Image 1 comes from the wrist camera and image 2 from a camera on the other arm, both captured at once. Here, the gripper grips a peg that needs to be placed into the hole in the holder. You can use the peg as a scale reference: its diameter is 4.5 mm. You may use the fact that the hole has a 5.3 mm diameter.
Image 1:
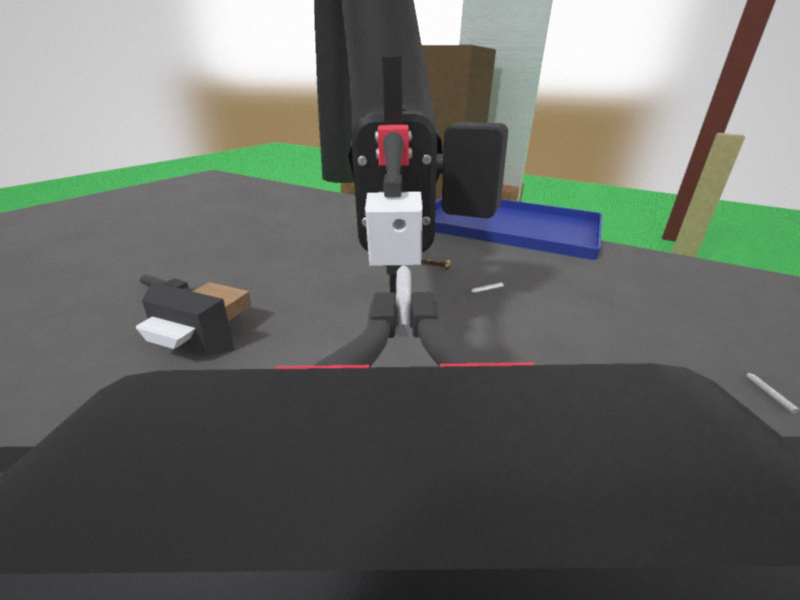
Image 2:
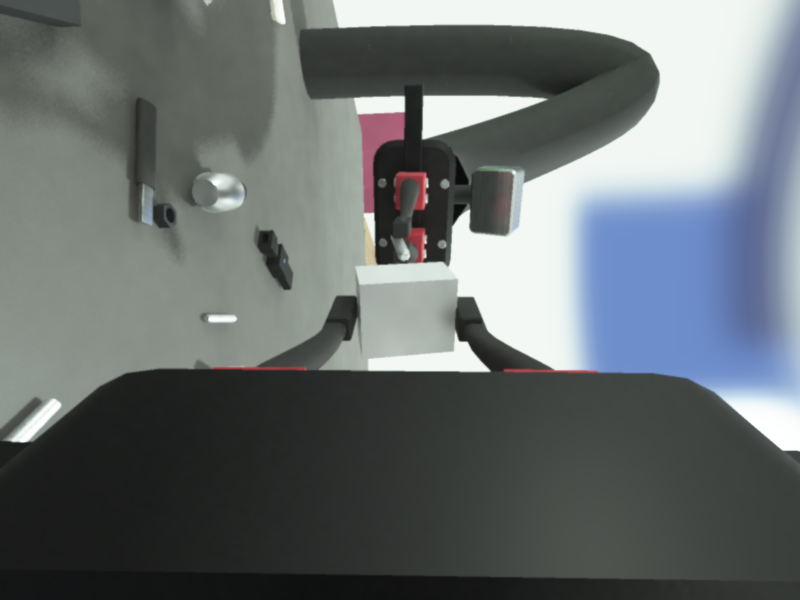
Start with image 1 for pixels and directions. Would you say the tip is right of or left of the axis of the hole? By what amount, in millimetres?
right, 1 mm
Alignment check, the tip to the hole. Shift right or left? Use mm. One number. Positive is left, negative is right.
1
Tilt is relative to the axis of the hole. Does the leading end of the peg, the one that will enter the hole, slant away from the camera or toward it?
away
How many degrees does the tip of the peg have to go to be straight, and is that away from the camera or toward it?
4°, toward the camera
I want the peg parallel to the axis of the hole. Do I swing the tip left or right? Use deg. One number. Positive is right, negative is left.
-1
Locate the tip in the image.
(403, 269)
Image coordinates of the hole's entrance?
(399, 225)
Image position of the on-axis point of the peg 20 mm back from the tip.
(403, 304)
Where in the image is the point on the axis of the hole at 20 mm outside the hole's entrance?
(399, 252)
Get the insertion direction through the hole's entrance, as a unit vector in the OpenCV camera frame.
[0.00, -0.63, 0.78]
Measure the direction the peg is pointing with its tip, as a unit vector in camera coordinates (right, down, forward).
[0.01, -0.58, 0.81]
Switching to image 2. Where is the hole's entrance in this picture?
(420, 290)
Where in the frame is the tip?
(404, 256)
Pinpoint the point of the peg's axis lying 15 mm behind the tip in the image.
(400, 246)
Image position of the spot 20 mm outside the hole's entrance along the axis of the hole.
(407, 270)
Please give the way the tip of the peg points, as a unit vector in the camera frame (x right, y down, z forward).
[0.11, 0.37, -0.92]
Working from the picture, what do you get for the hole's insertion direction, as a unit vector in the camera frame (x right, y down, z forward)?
[0.17, 0.38, -0.91]
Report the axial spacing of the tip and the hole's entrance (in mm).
32 mm
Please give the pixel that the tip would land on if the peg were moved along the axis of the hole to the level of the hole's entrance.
(423, 285)
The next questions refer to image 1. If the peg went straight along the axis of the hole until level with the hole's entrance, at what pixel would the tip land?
(402, 222)
